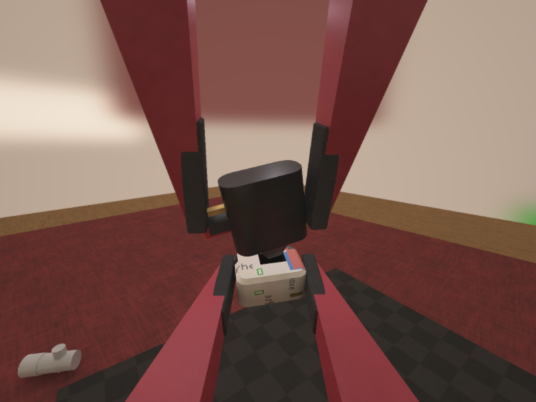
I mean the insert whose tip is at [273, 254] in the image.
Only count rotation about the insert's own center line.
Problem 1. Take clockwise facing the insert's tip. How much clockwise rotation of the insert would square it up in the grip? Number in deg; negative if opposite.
-9
